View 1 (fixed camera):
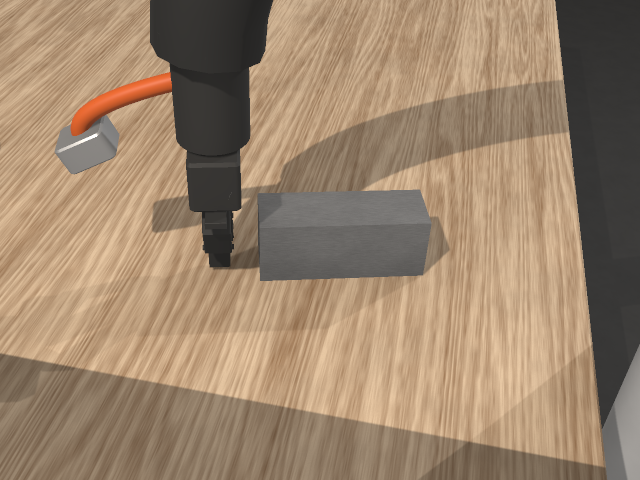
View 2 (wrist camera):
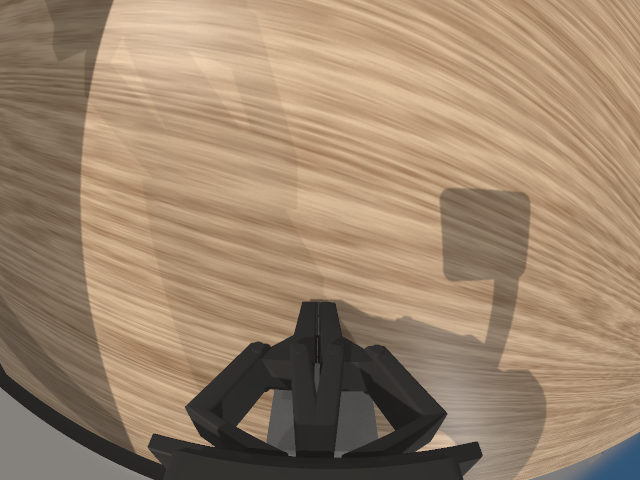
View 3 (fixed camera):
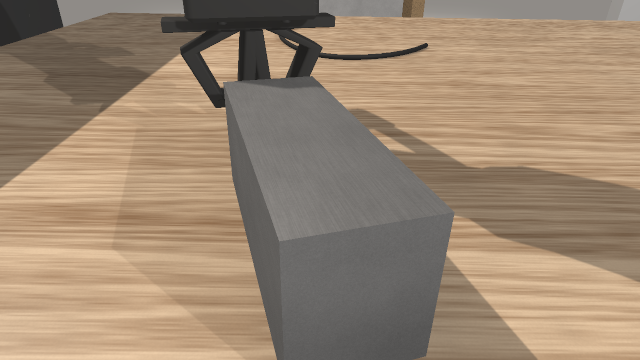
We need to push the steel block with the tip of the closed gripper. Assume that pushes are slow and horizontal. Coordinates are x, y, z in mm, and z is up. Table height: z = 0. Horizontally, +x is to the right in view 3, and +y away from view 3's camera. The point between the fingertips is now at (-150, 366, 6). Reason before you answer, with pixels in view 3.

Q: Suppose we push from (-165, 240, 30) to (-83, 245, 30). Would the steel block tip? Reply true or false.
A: Center of mass: (302, 189)
Path: (168, 223) to (393, 218)
The push is 30 mm up, and the edge of the base is 26 mm past the center of mass.
Tipping takes table friction over about 0.9, and most tables have less.
Answer: false
